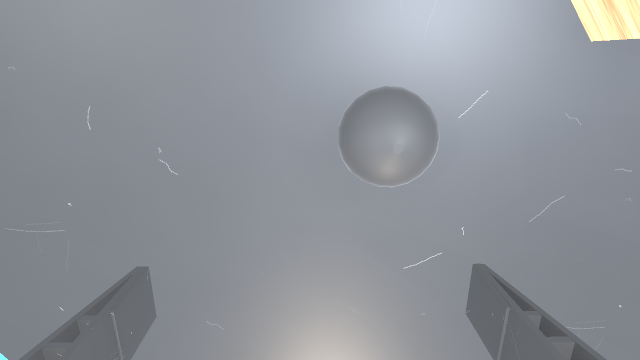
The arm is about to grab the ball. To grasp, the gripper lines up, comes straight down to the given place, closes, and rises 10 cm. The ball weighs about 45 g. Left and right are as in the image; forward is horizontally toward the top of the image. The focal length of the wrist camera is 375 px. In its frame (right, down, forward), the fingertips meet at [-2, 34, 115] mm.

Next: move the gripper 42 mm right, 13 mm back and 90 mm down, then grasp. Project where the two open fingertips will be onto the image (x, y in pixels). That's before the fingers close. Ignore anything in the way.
[299, 213] and [475, 213]

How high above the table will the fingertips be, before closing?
31 mm

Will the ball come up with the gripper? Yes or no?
No

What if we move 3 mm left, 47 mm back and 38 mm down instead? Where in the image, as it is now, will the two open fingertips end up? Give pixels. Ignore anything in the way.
[194, 332] and [414, 329]

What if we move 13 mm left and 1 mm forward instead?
[109, 289] and [427, 286]

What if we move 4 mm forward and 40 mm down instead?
[192, 224] and [430, 223]

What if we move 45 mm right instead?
[300, 290] and [611, 287]
